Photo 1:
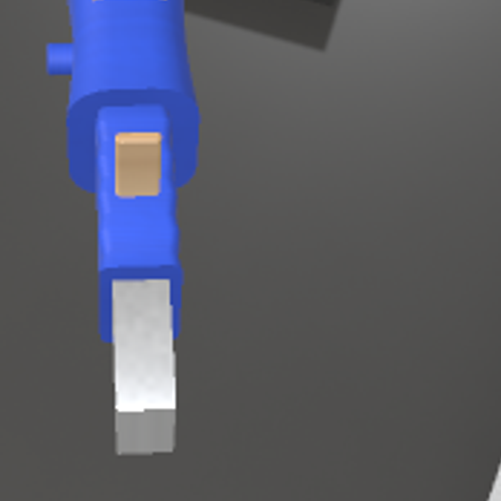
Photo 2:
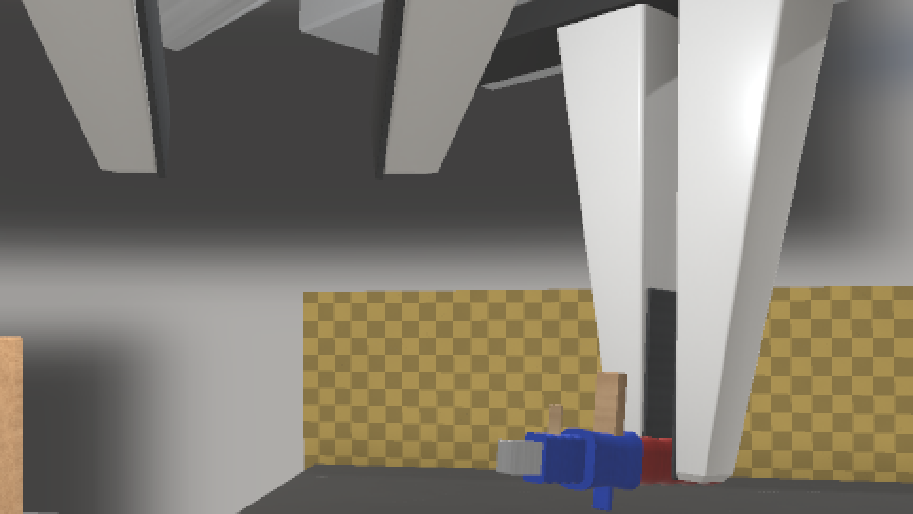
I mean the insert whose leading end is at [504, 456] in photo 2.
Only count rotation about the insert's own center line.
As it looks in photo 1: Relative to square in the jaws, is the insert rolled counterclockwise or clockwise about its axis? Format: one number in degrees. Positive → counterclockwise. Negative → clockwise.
0

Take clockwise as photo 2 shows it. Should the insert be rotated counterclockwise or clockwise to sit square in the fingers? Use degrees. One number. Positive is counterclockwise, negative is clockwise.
0
